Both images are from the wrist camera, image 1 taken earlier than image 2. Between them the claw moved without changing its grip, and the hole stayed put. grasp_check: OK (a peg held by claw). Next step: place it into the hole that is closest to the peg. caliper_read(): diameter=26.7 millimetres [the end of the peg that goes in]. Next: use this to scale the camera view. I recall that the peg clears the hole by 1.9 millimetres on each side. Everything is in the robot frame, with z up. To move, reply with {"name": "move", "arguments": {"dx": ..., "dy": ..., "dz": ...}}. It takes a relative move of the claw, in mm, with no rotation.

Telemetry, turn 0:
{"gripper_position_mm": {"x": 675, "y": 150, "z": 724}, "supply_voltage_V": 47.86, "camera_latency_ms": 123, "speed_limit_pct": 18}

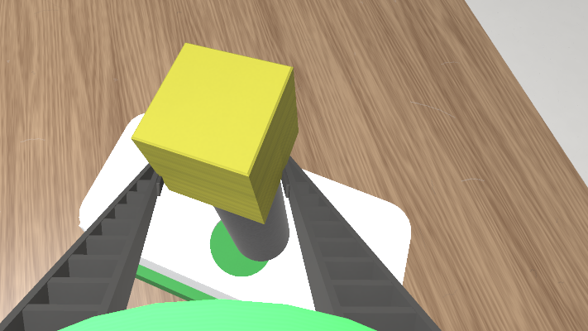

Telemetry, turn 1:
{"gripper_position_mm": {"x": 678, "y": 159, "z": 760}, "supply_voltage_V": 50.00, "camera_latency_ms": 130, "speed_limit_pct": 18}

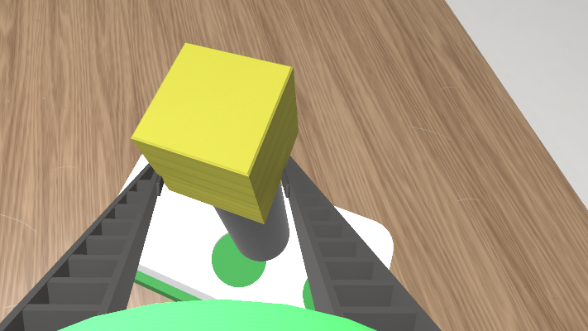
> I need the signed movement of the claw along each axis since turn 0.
{"x": 3, "y": 9, "z": 36}
